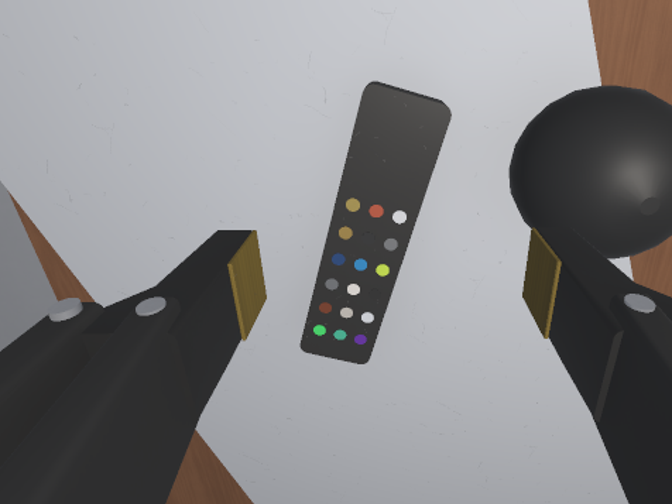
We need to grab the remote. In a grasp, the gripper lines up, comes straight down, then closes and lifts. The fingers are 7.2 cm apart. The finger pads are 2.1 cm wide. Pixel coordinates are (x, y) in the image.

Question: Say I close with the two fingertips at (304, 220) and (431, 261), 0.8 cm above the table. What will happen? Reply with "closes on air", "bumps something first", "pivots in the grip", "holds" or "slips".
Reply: holds
